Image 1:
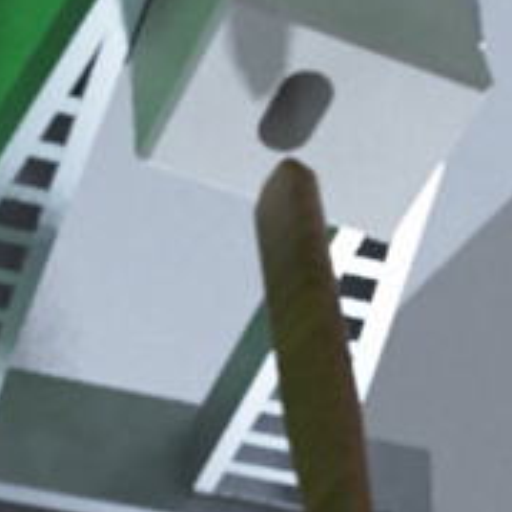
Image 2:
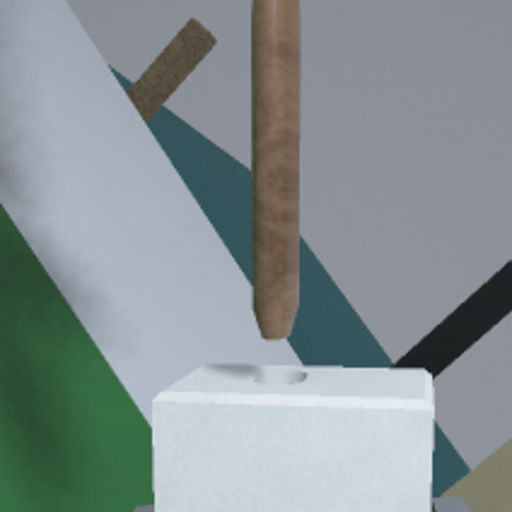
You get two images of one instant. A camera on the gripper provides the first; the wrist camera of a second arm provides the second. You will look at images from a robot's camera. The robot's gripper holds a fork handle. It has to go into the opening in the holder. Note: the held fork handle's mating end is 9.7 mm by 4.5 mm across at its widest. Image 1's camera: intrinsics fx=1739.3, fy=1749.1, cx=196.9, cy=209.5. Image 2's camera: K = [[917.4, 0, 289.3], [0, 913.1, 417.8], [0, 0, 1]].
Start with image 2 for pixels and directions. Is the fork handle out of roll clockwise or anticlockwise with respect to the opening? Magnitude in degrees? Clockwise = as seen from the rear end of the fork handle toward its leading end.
clockwise, 7°

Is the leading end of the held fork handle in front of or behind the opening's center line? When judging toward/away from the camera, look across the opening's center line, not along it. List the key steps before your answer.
Image 2: leading end at [276, 337], opening at [281, 377]
Image 1: leading end at [281, 176], opening at [295, 112]
Let g be the gap along the axis, d the offset away from image 2's camera, and s the offset to the right in image 2
s ≈ -0.8 mm
In image 2 it looks 5.2 mm out along the axis: 0.99 g + 0.16 d = 5.2
In image 1 it looks 6.9 mm out along the axis: 0.58 g - 0.73 d + 0.37 s = 6.9
Solving: g = 6.1 mm, d = -5.0 mm
Final answer: in front

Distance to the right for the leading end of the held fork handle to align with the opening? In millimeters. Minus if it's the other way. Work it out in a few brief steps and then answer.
Leading end at [276, 337], opening at [281, 377]
Gap along the axis ≈ 6.1 mm
Pushed straight in, it lands at [275, 383]
Its miss has a component of 5.7 px to the left
Scale that way ≈ 7.52 px/mm
Offset = 5.7 / 7.52 = 0.8 mm
Final answer: +0.8
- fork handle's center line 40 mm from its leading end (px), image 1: [324, 425]
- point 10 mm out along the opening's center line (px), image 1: [305, 163]
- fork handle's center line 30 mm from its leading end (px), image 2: [276, 93]
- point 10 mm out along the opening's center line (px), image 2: [281, 303]
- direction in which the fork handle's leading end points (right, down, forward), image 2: [0.00, 0.98, 0.21]
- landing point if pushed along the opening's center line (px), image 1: [276, 144]
